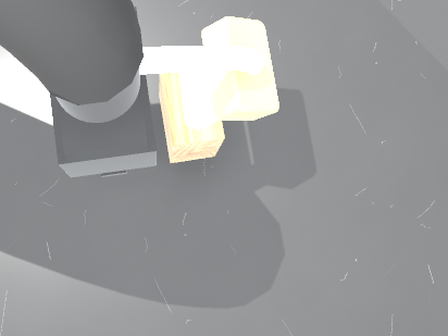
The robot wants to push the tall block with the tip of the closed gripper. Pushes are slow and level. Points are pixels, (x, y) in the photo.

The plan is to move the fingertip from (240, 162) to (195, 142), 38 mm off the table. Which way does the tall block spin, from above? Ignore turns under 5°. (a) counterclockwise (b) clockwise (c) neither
b

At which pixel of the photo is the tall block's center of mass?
(189, 114)

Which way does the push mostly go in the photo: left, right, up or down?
left
